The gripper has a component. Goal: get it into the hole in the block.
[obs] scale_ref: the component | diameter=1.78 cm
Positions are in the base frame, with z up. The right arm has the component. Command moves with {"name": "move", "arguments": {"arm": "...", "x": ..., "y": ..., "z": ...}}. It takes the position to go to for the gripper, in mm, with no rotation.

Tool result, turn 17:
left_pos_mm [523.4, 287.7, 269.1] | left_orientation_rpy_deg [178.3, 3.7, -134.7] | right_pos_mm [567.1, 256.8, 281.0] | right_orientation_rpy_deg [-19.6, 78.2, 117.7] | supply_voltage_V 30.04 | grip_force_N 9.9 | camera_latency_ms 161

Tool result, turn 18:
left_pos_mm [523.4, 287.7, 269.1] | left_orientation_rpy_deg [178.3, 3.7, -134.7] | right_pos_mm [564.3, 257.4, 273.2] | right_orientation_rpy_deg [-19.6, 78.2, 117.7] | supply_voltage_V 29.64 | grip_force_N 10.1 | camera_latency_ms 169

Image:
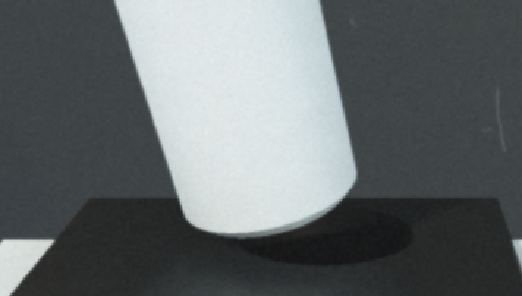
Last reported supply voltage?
29.64 V
